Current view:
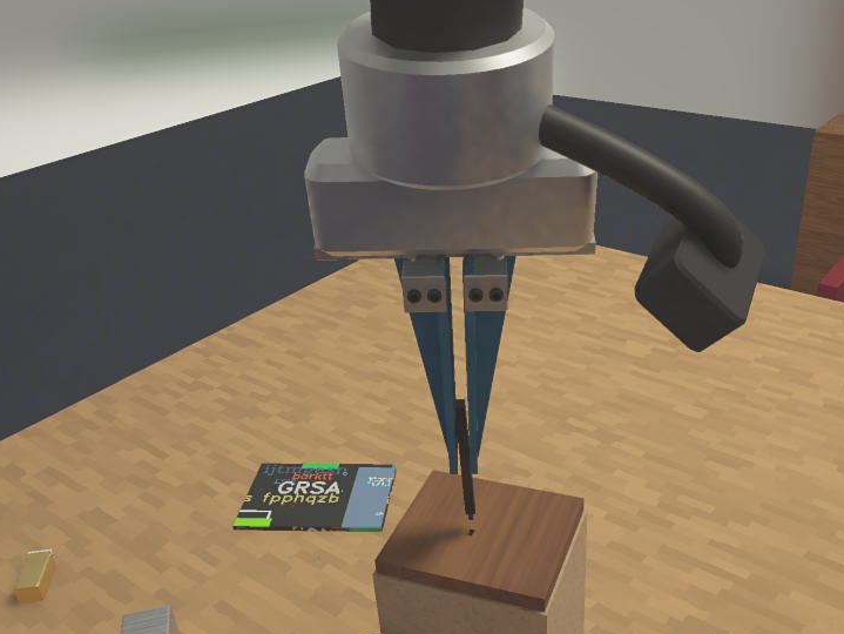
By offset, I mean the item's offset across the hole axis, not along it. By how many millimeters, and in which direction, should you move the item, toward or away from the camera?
2.1 mm toward the camera

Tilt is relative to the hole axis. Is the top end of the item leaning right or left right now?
Left

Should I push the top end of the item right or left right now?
Right

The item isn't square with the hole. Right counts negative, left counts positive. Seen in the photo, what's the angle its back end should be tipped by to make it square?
-2°
